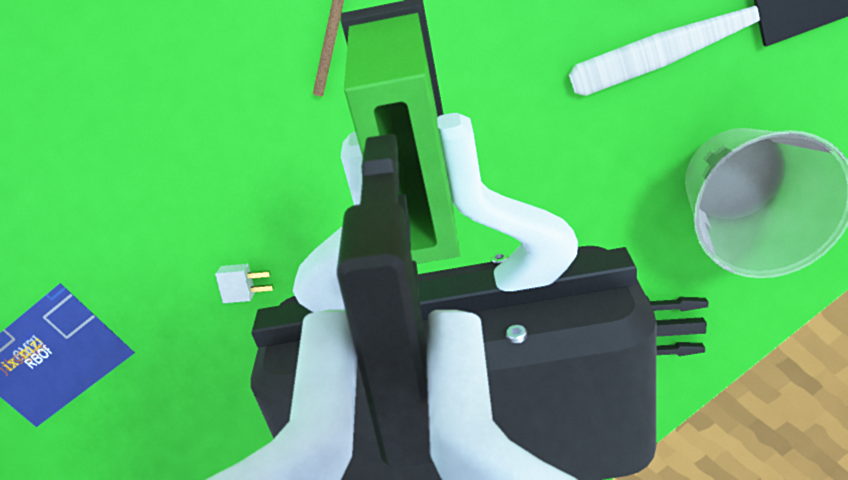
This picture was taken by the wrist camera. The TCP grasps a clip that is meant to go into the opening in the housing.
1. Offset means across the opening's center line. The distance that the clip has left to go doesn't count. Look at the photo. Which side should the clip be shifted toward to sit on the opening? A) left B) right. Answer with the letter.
B
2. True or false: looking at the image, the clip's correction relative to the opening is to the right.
True
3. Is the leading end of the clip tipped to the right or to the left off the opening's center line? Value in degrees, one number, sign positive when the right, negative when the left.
1
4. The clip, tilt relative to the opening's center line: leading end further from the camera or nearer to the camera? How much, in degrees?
further, 6°
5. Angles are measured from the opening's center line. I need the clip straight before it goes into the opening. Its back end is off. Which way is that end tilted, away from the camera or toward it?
Toward the camera.
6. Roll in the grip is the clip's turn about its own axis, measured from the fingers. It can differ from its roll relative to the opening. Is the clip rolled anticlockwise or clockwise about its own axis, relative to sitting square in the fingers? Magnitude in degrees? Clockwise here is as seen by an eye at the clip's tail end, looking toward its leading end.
anticlockwise, 9°
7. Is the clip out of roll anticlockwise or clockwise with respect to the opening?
clockwise
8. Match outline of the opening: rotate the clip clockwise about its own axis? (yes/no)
no
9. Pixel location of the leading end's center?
[393, 209]
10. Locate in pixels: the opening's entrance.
[407, 182]
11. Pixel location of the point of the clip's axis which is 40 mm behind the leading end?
[392, 357]
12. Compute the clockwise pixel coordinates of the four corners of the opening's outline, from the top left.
[372, 106], [406, 100], [438, 246], [408, 251]
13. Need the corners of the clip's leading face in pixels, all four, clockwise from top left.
[365, 137], [395, 133], [418, 273], [391, 277]
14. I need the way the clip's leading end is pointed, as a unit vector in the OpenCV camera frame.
[-0.03, -0.54, 0.84]
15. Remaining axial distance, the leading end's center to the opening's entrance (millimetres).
9.2 mm
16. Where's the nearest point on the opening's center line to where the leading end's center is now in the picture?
[409, 209]
